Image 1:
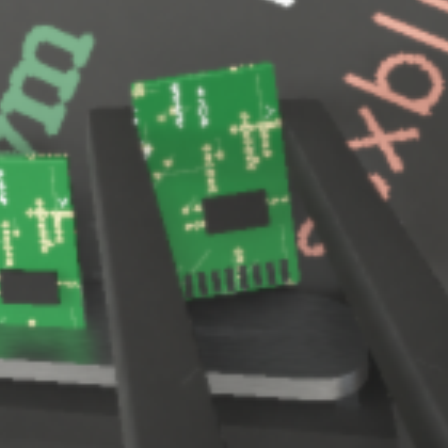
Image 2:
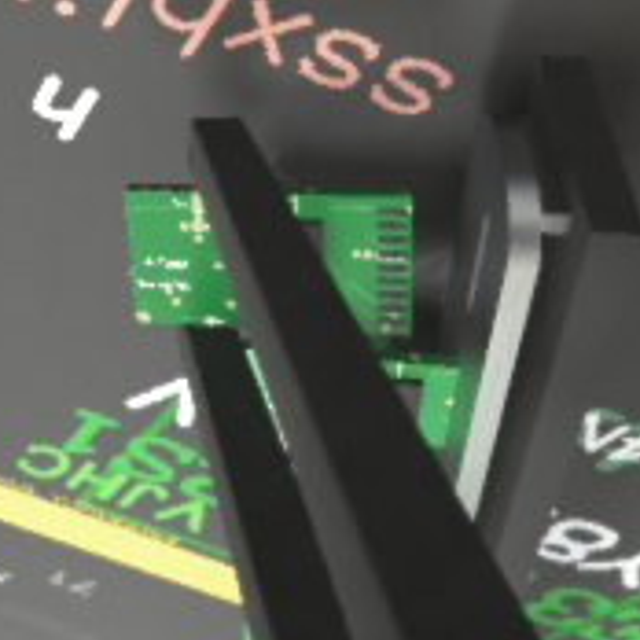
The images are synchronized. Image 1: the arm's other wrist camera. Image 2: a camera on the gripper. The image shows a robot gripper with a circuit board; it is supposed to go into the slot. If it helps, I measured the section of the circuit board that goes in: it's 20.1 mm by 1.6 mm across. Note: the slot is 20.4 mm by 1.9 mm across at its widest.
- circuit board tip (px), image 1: (229,290)
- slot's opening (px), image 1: (215,331)
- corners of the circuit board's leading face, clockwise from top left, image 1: (160,297), (296,276), (299,283), (162,304)
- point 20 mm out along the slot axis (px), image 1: (203,205)
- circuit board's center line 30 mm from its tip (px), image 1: (204,95)
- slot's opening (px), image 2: (476,271)
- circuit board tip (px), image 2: (411,264)
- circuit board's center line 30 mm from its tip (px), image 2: (157,254)
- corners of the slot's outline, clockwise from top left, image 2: (486,211), (488,225), (467,327), (465,314)
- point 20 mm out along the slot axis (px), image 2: (302,259)
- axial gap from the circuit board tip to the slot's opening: 7.8 mm
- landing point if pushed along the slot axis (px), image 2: (481,269)
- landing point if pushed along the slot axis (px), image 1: (234,339)
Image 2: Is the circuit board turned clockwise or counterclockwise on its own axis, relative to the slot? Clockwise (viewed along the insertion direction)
counterclockwise
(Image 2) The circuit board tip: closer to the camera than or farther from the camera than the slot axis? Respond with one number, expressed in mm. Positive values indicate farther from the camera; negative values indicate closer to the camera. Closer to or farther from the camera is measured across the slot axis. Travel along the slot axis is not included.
-3.2
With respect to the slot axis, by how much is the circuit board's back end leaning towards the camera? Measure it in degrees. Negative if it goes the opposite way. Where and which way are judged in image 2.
-1.2
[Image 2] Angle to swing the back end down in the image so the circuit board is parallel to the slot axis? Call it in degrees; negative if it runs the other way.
-1.9
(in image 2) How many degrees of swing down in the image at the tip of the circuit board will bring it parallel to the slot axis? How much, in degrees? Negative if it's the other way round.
1.9
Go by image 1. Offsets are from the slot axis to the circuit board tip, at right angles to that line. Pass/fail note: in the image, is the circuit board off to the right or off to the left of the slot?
Off to the right
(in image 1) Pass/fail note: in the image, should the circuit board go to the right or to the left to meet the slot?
To the left
